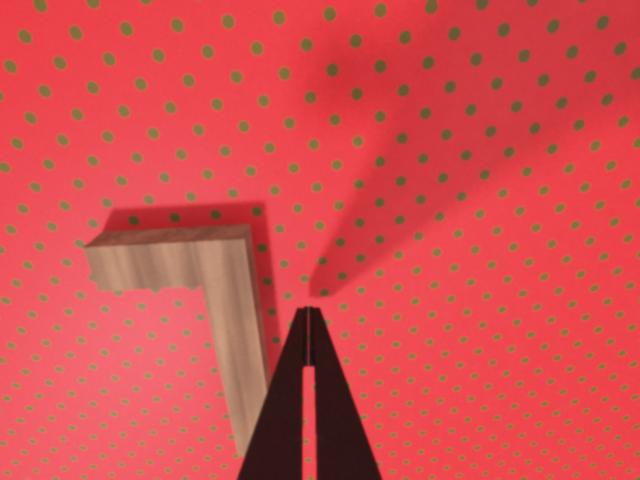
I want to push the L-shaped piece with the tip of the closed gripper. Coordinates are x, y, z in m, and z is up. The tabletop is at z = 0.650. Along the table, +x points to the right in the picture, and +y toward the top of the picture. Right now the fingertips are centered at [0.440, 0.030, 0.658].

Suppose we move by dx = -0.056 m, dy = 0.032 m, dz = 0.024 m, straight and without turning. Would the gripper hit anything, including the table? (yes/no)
no

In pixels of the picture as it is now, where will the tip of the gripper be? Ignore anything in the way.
[109, 278]
